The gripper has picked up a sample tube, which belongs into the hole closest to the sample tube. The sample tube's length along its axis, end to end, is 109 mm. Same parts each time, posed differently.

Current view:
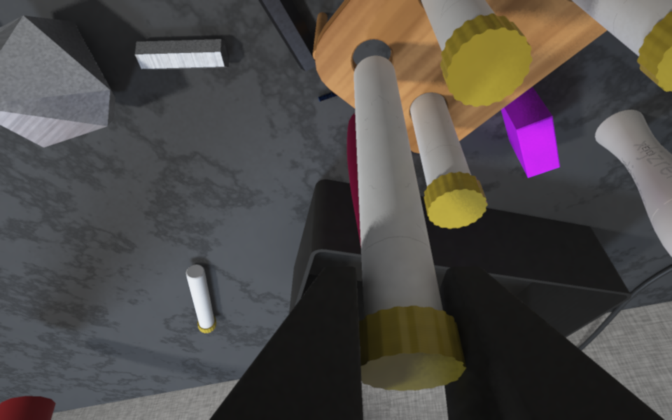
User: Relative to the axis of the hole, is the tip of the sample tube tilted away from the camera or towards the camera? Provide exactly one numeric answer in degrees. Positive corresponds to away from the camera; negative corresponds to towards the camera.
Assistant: 0.0
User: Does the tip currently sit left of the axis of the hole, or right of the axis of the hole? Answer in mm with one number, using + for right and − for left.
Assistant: 0.0
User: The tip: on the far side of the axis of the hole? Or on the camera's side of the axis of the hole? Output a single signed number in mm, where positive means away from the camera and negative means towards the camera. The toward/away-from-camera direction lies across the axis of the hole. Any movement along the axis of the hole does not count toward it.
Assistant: 0.0
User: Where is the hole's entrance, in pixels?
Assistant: (372, 60)
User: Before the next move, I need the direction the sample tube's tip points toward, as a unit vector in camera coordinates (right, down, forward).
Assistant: [0.00, -0.74, 0.67]

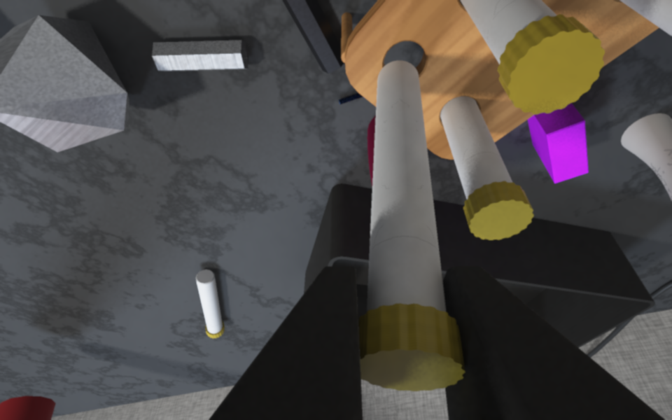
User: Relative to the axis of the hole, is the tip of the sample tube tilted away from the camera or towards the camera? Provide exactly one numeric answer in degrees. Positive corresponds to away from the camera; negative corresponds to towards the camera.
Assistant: 2.6
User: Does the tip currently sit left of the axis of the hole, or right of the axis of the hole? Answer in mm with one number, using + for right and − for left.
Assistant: -3.9
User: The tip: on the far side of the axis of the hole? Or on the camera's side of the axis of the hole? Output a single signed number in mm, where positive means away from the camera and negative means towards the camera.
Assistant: 3.0
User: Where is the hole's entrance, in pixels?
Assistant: (405, 63)
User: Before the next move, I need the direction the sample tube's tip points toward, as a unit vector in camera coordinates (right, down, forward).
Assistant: [0.09, -0.72, 0.69]
